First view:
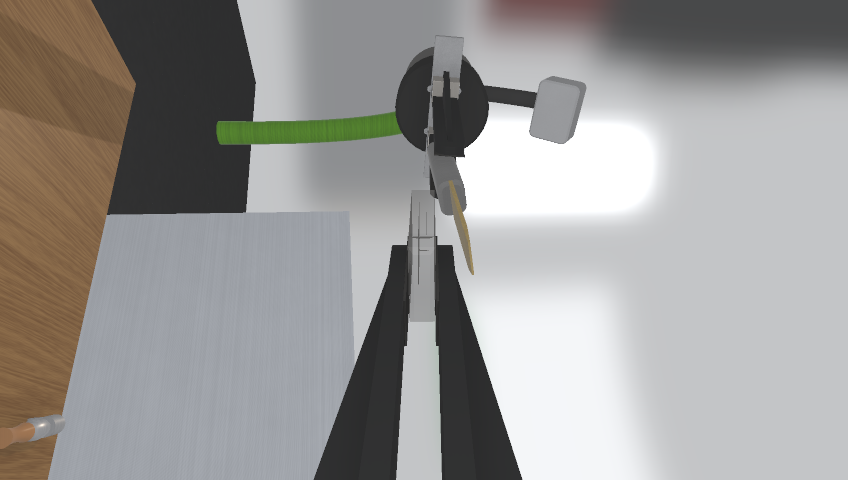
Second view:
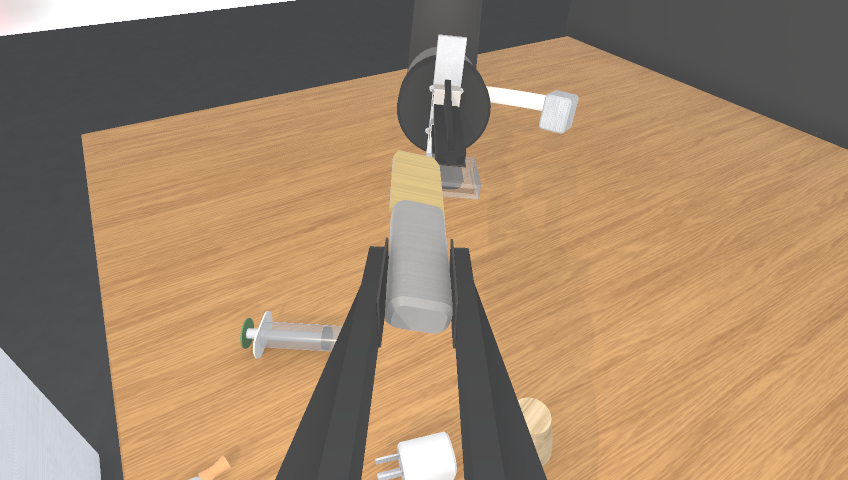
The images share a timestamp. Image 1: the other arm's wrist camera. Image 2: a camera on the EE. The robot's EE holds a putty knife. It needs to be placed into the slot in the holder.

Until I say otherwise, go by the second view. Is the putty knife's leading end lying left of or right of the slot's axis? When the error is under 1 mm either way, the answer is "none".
left
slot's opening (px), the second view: [452, 190]
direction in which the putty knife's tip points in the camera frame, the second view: [-0.02, -0.60, 0.80]
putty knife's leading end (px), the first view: [471, 258]
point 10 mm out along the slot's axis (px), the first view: [423, 211]

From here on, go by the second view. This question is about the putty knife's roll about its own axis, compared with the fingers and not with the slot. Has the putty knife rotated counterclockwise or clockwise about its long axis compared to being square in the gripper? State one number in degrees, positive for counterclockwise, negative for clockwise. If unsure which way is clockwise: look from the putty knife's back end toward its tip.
-14

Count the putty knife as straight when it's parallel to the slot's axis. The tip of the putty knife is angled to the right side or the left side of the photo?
It is angled to the left side.

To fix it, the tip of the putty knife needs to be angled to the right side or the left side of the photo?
It needs to be angled to the right side.
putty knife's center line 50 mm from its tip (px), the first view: [453, 202]

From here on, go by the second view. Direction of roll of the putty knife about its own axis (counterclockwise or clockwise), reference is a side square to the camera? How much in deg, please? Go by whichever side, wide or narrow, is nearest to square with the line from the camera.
clockwise, 15°
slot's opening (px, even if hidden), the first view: [423, 223]

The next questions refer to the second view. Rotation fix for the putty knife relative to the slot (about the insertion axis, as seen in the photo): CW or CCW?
CCW

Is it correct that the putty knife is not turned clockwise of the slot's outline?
No
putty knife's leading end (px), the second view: [416, 154]
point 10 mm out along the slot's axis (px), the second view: [453, 198]
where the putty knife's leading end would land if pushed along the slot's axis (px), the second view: [416, 150]

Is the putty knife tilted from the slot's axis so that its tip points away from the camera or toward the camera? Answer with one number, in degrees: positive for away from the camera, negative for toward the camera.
-6
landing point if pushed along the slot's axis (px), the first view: [472, 267]

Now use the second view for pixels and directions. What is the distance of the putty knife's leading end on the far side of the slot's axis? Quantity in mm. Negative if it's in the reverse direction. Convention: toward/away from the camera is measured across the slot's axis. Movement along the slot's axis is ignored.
-23

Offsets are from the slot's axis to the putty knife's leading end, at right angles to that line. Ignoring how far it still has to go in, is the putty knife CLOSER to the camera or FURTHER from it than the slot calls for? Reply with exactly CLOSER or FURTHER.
CLOSER
